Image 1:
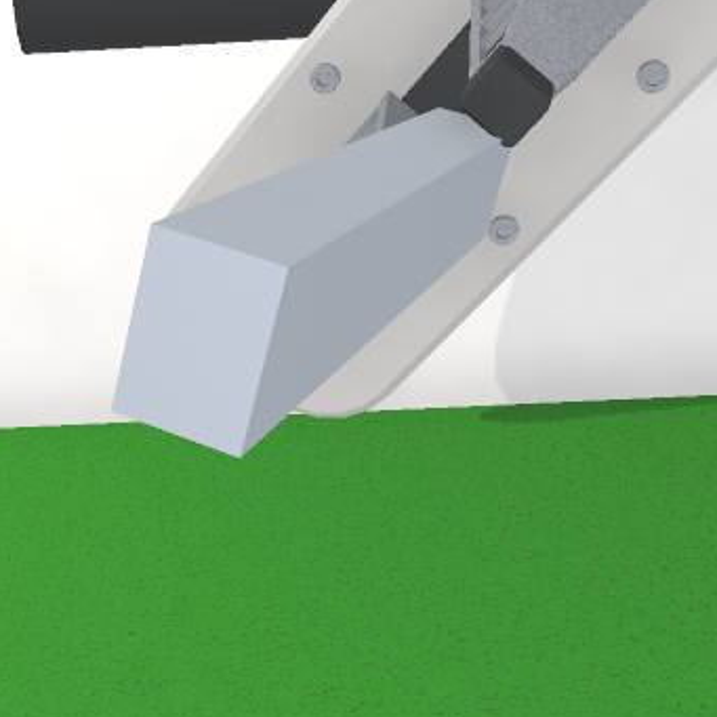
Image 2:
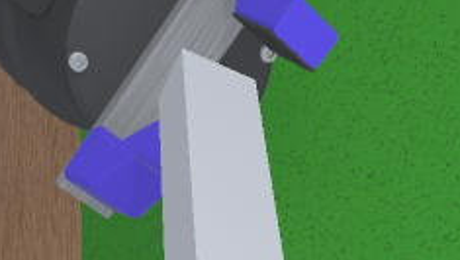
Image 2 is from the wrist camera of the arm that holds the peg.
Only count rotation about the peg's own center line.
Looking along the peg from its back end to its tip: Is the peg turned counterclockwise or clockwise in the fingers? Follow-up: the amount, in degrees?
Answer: clockwise, 27°
